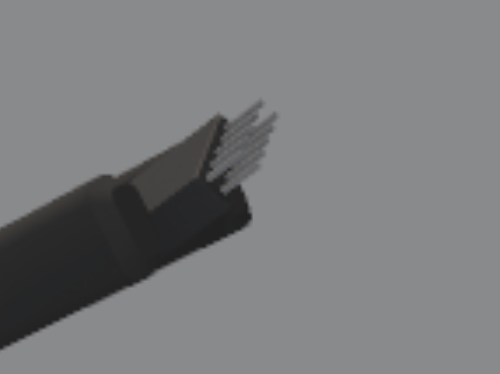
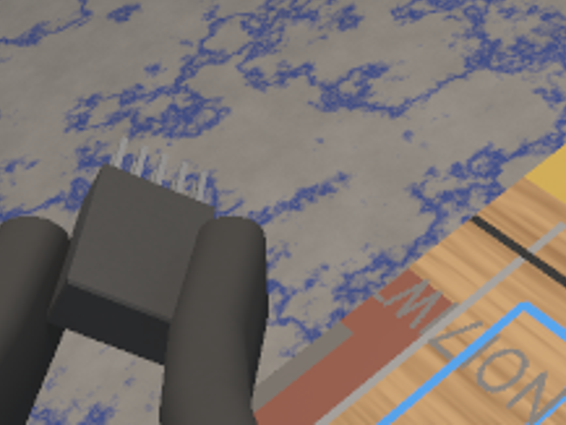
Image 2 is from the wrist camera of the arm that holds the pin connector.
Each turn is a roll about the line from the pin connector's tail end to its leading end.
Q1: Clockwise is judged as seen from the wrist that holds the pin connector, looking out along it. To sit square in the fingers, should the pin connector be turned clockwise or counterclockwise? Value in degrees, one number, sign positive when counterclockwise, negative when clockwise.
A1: 29

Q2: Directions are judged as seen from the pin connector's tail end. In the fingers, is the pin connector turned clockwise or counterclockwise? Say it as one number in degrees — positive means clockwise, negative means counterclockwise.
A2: 29
